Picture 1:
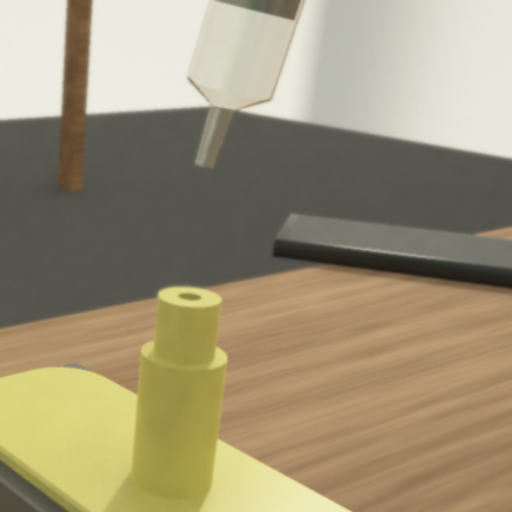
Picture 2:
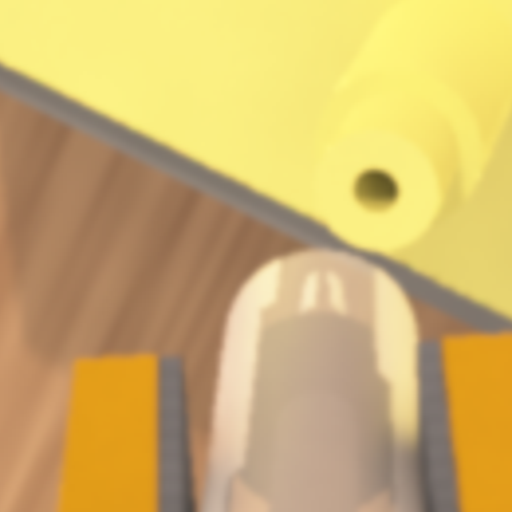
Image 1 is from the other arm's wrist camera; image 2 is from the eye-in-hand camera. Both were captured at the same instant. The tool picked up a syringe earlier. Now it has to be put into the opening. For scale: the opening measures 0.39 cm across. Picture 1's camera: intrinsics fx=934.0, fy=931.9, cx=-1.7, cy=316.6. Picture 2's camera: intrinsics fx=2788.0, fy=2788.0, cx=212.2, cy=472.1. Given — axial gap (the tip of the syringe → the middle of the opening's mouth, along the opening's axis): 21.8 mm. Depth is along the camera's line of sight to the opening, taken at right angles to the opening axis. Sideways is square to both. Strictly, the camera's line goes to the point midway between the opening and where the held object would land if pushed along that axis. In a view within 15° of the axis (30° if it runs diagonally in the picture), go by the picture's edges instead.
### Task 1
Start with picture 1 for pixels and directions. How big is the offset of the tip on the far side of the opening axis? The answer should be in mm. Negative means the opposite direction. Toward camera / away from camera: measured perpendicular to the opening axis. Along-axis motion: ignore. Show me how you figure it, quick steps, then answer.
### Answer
Picture 1: tip at [204, 165], opening at [189, 296]
Picture 2: tip at [323, 289], opening at [376, 190]
Let g be the gap along the axis, d the offset away from picture 1's camera, and s the offset to the right in picture 1
s ≈ 0.1 mm
In picture 1 it looks 20.7 mm out along the axis: 0.95 g + 0.31 d = 20.7
In picture 2 it looks 8.2 mm out along the axis: 0.38 g - 0.64 d - 0.66 s = 8.2
Solving: g = 21.8 mm, d = 0.0 mm
=> 0.0
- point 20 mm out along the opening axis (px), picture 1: [201, 176]
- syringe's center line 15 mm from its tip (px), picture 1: [234, 70]
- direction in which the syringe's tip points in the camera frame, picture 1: [-0.23, 0.90, 0.37]
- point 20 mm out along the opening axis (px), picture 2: [326, 281]
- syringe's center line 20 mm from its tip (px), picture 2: [319, 378]
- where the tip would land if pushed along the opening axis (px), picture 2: [377, 189]
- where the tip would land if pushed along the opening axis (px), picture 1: [190, 296]
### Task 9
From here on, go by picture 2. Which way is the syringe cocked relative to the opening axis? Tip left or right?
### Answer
left
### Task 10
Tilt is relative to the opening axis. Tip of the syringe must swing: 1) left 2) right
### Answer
2
